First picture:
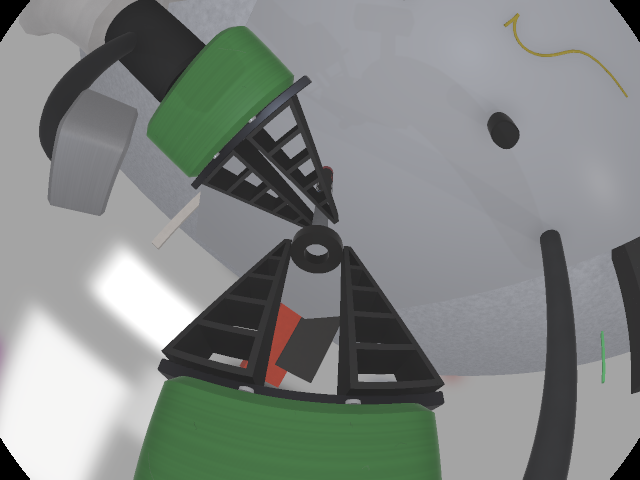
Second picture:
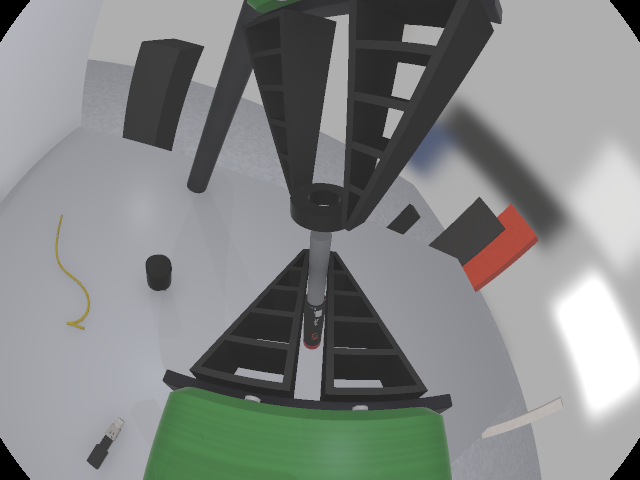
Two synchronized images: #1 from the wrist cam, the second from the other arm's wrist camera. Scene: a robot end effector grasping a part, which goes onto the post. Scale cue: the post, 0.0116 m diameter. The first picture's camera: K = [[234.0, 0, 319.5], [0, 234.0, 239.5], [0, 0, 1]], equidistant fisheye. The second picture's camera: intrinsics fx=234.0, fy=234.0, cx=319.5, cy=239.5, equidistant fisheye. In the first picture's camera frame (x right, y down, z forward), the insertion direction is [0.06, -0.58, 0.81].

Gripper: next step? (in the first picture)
It's lined up and straight, so guide it straight on.
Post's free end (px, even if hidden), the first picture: (318, 234)
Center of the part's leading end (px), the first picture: (317, 246)
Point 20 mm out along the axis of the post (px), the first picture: (316, 252)
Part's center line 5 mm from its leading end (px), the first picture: (316, 250)
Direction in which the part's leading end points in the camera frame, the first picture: [0.06, -0.58, 0.81]
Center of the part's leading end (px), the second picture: (323, 212)
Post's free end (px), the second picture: (321, 234)
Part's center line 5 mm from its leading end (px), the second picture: (323, 204)
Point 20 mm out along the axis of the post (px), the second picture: (324, 201)
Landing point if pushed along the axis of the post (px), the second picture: (321, 234)
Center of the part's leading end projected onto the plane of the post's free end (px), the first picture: (318, 234)
